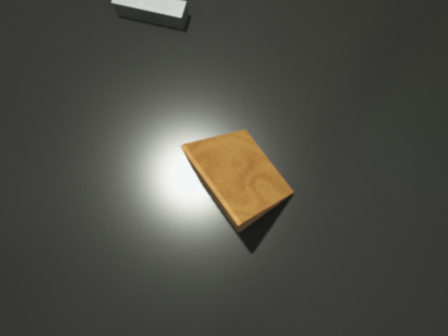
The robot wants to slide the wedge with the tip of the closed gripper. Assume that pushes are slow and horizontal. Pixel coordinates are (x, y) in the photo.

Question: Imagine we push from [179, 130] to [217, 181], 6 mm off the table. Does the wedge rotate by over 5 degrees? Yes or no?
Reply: Yes
